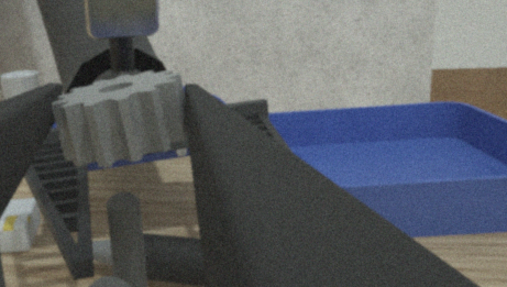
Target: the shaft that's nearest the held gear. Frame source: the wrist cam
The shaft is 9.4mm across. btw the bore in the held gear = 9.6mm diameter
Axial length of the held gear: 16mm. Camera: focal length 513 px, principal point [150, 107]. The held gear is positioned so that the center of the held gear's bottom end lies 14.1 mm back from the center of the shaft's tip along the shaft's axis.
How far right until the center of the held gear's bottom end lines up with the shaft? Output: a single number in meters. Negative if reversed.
-0.0028
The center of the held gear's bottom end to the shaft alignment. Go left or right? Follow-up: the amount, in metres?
left, 0.0028 m
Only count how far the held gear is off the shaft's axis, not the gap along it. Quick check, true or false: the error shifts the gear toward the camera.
False
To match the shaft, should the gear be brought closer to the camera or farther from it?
Closer
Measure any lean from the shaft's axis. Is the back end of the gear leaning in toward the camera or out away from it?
away
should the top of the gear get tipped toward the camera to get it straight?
yes
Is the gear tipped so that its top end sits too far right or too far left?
left
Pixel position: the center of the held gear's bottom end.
[128, 141]
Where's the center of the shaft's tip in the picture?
[122, 196]
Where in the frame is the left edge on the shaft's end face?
[111, 197]
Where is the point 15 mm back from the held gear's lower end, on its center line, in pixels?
[116, 89]
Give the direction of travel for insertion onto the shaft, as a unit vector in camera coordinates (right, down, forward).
[0.07, 0.97, 0.25]
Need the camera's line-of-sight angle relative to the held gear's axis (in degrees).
74°
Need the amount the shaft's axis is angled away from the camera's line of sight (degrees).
66°
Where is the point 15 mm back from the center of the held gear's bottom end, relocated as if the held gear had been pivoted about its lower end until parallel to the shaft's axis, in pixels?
[123, 88]
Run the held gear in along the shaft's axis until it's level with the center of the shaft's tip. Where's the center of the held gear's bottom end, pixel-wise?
[132, 189]
